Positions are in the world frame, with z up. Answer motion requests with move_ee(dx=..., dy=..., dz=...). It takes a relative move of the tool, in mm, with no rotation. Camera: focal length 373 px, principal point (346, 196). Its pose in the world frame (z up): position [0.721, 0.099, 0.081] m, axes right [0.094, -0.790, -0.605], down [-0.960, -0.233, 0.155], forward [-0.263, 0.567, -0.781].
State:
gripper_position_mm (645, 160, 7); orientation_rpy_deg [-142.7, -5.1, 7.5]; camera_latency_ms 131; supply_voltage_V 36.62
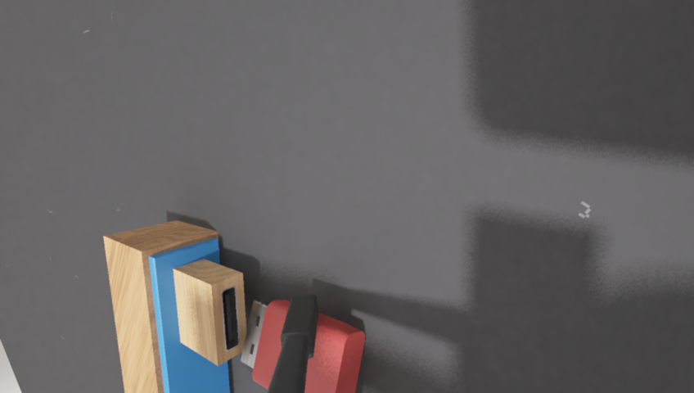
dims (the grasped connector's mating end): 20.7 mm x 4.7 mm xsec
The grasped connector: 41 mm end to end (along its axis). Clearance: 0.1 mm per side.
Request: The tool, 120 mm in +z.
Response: move_ee(dx=0, dy=0, dz=120)
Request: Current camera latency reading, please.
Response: 131 ms
